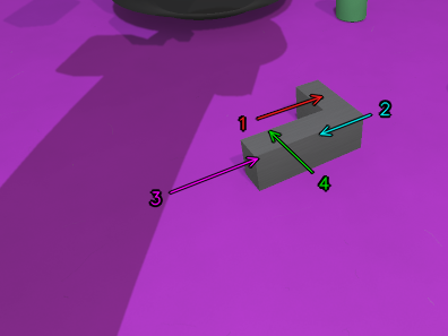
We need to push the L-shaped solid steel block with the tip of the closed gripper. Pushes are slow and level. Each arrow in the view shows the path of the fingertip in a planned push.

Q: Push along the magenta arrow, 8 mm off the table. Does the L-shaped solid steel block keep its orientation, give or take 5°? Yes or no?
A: Yes
